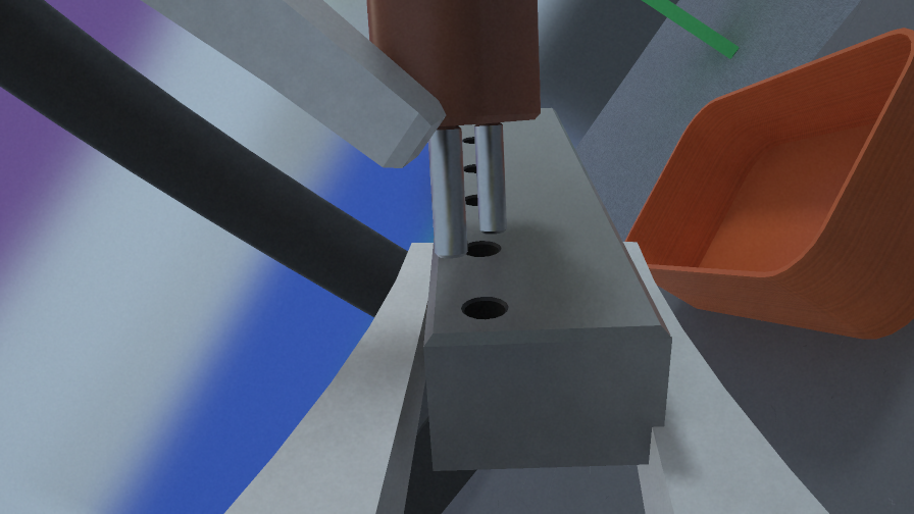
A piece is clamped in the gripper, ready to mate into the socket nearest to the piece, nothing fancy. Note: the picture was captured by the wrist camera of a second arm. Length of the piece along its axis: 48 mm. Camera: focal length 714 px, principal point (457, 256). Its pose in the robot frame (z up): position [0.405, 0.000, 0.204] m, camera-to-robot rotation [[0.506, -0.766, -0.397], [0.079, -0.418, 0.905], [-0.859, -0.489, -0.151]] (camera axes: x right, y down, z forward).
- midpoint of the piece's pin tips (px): (474, 243)
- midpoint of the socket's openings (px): (482, 275)
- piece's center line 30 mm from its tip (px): (463, 27)
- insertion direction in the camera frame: [0.05, 0.91, 0.42]
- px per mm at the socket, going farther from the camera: 3.1
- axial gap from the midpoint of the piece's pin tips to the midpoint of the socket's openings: 3.7 mm
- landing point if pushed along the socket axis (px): (475, 266)
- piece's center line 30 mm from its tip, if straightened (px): (465, 27)

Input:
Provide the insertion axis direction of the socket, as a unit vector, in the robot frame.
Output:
[-0.84, 0.00, -0.55]

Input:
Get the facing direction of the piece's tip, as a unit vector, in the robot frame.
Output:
[-0.80, -0.23, -0.55]

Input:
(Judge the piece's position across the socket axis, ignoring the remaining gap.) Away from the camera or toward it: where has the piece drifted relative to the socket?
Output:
Away from it

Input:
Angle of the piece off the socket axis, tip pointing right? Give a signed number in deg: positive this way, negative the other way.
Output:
0.7

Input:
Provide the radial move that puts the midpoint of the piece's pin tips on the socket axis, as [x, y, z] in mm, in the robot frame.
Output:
[0.7, -3.2, -1.1]

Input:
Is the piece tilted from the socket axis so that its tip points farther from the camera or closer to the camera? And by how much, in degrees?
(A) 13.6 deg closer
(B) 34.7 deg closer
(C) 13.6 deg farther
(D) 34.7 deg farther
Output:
A

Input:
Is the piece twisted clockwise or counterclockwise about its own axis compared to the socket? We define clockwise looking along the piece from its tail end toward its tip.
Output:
clockwise

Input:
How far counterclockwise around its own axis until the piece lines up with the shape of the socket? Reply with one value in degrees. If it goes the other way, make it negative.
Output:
18.6

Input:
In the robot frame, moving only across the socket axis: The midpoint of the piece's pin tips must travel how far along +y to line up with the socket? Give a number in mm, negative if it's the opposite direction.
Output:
-3.2
